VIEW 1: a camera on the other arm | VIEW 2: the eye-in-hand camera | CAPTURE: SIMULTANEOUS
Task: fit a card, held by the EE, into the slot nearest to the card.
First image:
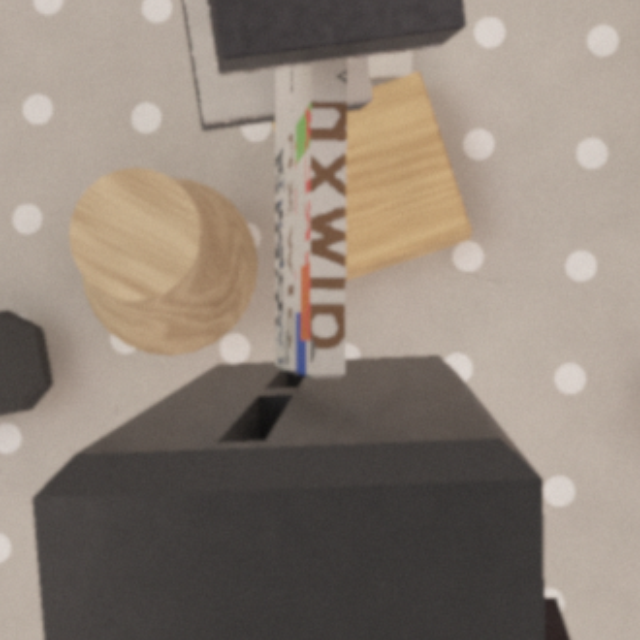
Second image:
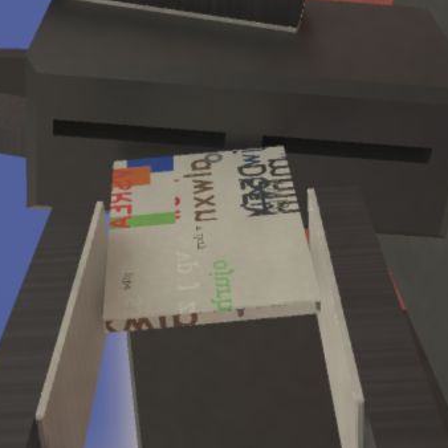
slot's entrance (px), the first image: (261, 414)
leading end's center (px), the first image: (305, 372)
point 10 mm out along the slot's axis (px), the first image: (252, 251)
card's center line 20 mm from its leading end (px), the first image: (306, 71)
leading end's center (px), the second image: (199, 159)
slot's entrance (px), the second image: (139, 133)
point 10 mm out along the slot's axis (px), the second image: (134, 169)
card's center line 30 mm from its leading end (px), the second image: (211, 304)
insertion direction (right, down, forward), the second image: [0.00, -0.44, 0.90]
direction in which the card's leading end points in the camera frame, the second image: [-0.05, -0.49, 0.87]
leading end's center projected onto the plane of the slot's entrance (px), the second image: (199, 153)
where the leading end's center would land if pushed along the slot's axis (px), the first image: (306, 398)

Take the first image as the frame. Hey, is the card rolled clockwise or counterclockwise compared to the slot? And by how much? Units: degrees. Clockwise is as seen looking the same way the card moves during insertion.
counterclockwise, 9°

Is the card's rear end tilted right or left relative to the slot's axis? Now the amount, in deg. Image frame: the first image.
right, 3°

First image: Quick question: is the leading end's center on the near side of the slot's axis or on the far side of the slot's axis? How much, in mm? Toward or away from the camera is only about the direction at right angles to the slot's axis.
far side, 8.5 mm

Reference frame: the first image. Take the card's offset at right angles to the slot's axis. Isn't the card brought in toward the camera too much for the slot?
No

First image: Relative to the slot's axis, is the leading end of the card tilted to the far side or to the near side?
near side

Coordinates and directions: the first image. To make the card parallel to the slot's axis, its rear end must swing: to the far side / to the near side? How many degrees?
near side, 3°

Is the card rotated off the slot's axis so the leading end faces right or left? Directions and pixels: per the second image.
left
